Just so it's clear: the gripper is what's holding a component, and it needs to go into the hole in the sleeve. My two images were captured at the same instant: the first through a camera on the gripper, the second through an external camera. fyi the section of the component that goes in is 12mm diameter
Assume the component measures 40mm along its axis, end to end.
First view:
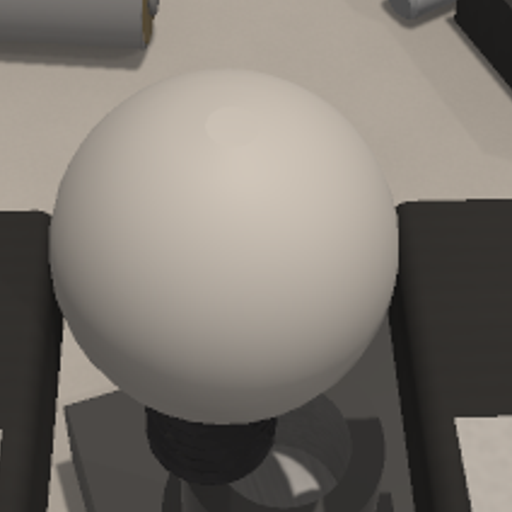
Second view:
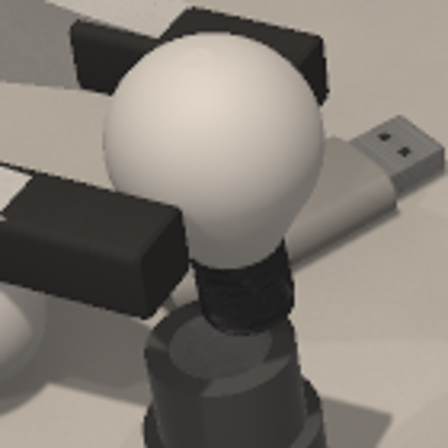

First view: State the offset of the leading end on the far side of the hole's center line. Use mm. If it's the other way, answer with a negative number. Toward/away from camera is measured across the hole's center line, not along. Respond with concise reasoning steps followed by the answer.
The first view: leading end at (210, 426), hole at (281, 441)
The second view: leading end at (249, 305), hole at (220, 344)
Let g be the gap along the axis, d the offset away from the first view's camera, and s the offset to the right in the first view
s ≈ -6.4 mm
In the first view it looks 0.8 mm out along the axis: 0.49 g + 0.87 d + 0.05 s = 0.8
In the second view it looks 4.3 mm out along the axis: 0.74 g - 0.41 d - 0.53 s = 4.3
Solving: g = 1.5 mm, d = 0.5 mm
=> +0.5
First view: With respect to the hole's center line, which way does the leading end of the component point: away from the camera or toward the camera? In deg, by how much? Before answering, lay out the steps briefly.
If it were straight, the component would be seen about 30° from end-on
It's seen about 29° from end-on
Its upper end leans 30 - 29 = 1° toward the camera, so its leading end points away from the camera
=> away, 1°
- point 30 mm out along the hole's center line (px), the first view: (294, 233)
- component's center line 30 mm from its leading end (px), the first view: (225, 218)
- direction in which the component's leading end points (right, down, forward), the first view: [-0.05, 0.71, 0.70]
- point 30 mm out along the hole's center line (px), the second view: (189, 157)
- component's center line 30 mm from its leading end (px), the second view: (211, 123)
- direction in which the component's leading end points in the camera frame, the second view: [0.01, 0.74, 0.68]
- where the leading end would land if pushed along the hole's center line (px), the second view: (250, 313)
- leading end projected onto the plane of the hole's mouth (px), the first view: (210, 434)
